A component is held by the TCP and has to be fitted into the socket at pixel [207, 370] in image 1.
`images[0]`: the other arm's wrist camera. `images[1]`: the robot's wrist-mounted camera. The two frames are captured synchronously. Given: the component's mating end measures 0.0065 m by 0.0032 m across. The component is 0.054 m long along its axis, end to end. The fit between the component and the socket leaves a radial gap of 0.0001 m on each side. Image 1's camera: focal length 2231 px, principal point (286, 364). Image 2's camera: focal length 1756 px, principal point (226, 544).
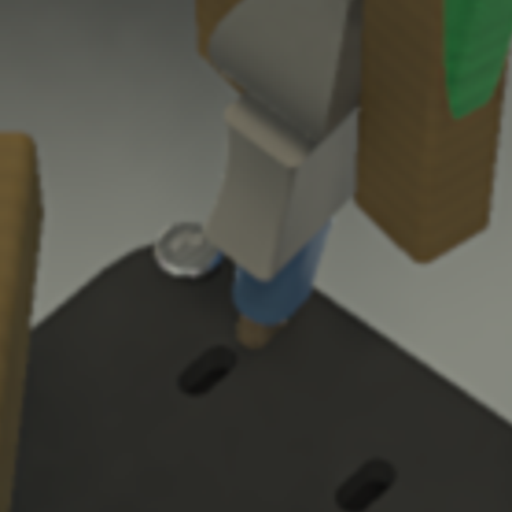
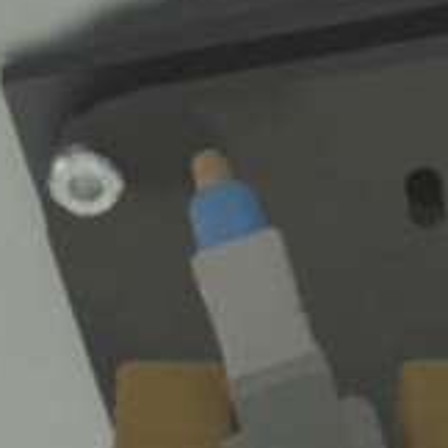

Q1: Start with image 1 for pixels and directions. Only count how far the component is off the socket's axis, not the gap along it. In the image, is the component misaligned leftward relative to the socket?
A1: No
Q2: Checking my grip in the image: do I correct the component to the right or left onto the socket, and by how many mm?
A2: Left, 5 mm
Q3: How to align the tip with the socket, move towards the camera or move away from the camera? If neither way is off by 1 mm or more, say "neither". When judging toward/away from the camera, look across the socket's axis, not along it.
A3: towards
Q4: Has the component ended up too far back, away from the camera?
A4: Yes
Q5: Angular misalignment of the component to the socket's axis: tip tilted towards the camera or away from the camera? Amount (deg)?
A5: away, 8 degrees
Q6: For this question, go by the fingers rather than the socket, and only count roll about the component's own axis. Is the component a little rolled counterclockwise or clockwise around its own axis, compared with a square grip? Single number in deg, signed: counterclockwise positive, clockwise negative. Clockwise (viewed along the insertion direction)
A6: 15
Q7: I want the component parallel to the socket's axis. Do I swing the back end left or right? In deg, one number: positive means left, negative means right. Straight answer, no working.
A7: 7
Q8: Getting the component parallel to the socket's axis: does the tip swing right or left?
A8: right
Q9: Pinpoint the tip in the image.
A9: (264, 323)
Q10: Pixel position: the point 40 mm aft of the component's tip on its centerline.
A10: (327, 67)
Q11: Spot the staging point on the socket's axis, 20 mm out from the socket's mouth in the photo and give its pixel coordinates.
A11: (200, 231)
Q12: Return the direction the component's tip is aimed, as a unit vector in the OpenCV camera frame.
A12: [-0.13, 0.49, 0.86]
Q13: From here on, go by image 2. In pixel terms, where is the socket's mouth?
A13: (218, 232)
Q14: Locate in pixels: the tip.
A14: (213, 178)
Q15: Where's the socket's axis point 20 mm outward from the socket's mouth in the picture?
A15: (217, 372)
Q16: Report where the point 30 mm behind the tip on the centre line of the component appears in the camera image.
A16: (281, 386)
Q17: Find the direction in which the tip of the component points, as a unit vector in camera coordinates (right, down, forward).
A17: [-0.18, -0.69, 0.70]
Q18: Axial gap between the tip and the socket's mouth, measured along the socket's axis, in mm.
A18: 1 mm
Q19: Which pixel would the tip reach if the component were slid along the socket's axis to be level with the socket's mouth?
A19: (213, 170)
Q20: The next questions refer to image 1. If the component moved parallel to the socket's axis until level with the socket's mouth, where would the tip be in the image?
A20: (264, 332)
